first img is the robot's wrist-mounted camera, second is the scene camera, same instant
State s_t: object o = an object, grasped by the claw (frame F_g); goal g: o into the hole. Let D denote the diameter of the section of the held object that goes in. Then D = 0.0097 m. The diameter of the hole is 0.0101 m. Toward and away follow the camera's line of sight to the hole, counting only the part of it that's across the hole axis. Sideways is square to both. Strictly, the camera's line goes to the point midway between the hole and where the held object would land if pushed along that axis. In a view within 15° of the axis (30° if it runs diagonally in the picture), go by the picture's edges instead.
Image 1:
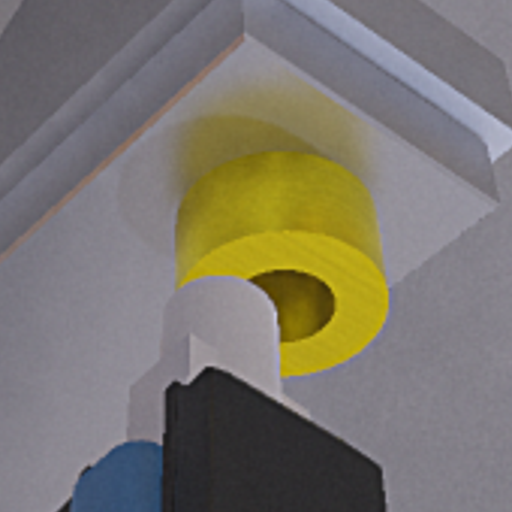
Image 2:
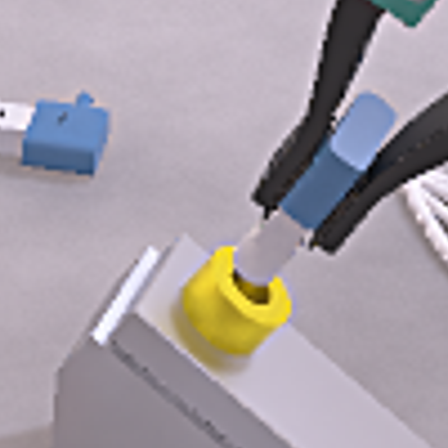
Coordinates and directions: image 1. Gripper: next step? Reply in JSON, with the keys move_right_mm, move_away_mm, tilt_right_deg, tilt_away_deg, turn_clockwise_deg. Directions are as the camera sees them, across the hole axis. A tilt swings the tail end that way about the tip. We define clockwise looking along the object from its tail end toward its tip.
{"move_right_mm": 5.6, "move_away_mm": 11.1, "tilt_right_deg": 1, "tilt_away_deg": 8, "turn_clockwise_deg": 0}
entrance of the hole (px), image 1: [282, 306]
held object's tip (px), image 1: [219, 318]
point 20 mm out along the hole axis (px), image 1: [295, 490]
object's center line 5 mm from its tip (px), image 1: [219, 359]
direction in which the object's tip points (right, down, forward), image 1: [0.00, -0.49, 0.87]
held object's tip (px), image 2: [252, 266]
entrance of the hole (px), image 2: [251, 285]
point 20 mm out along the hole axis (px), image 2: [313, 223]
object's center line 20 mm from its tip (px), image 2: [305, 201]
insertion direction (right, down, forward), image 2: [-0.55, 0.52, 0.65]
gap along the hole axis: 11 mm
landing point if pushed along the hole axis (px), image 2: [219, 299]
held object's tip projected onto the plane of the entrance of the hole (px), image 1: [216, 225]

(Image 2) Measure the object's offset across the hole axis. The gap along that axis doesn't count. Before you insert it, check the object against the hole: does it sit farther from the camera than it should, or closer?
Closer
